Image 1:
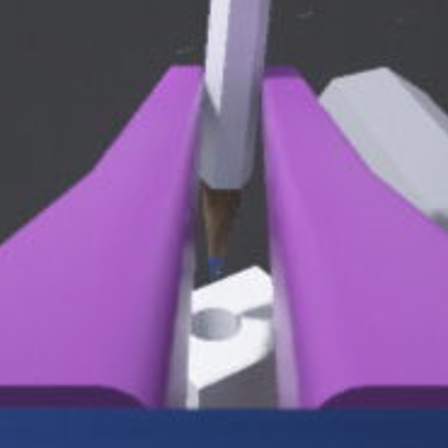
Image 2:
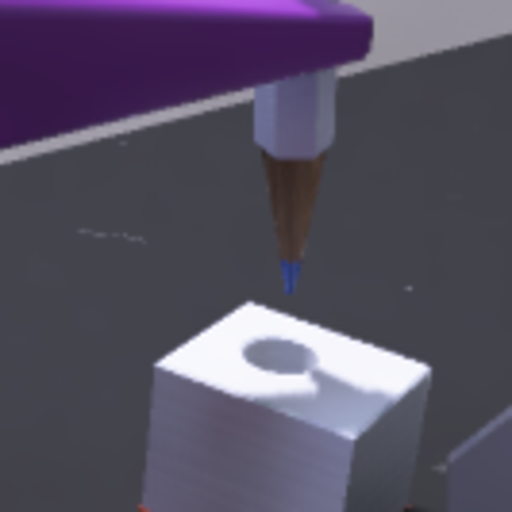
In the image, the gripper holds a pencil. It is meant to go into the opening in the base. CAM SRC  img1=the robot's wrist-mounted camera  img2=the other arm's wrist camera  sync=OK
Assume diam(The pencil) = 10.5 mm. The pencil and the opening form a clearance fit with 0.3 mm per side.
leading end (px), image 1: (214, 277)
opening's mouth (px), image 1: (214, 322)
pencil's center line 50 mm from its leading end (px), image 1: (235, 54)
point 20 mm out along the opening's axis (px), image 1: (214, 231)
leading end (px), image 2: (290, 292)
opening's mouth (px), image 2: (281, 354)
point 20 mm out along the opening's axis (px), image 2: (298, 228)
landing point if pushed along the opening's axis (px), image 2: (282, 354)
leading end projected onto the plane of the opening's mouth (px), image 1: (214, 321)
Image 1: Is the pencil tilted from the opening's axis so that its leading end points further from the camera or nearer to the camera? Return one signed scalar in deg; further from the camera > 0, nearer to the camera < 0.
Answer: 9
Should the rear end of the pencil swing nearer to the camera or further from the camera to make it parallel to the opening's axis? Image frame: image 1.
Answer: further
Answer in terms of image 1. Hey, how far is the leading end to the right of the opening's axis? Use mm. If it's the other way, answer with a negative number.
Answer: 0.0
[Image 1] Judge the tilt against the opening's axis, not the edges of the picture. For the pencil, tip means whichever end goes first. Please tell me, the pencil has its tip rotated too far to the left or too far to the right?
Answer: Too far to the left.
